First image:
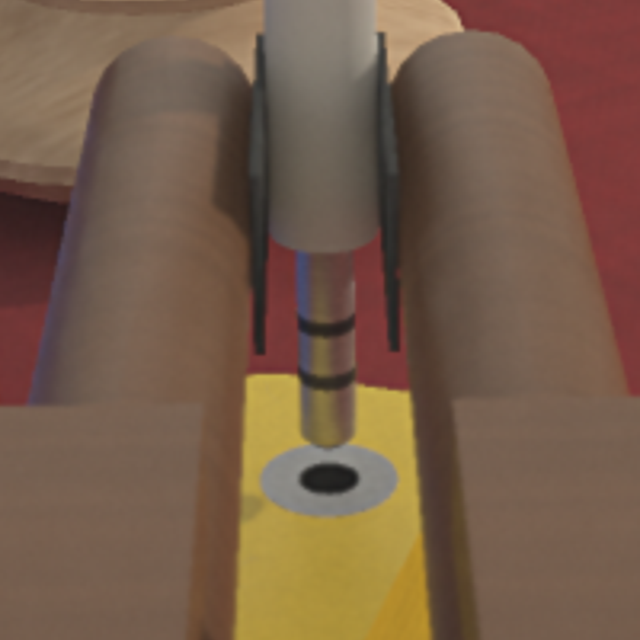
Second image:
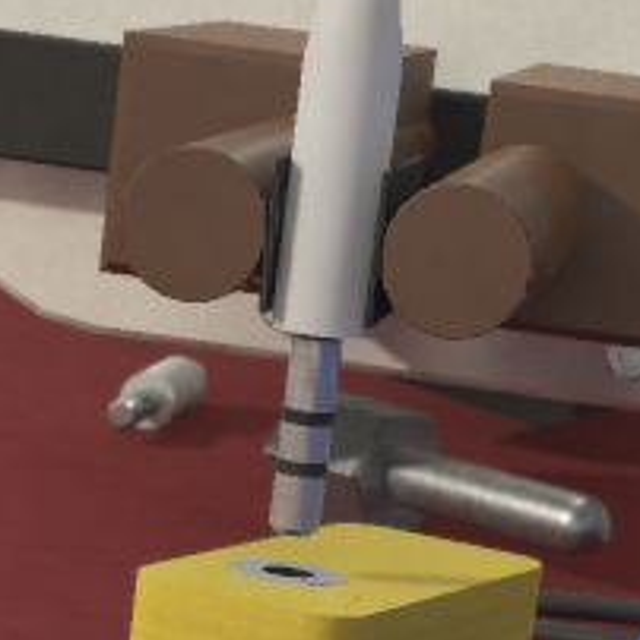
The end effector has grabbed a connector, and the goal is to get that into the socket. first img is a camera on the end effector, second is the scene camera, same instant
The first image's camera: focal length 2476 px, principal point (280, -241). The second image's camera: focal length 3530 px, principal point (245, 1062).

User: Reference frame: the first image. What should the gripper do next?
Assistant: It's lined up and straight, so push it straight in.
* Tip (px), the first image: (328, 438)
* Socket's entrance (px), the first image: (329, 479)
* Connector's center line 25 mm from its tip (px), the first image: (321, 56)
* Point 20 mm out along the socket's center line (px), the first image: (322, 178)
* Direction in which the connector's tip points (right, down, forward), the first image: [0.02, 0.97, 0.25]
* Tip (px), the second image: (293, 533)
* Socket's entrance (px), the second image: (288, 572)
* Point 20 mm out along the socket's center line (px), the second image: (325, 282)
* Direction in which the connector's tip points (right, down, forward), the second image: [-0.12, 0.94, 0.31]
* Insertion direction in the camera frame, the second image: [-0.12, 0.94, 0.32]
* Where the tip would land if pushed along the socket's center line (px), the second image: (288, 572)
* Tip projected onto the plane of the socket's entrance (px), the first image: (329, 479)
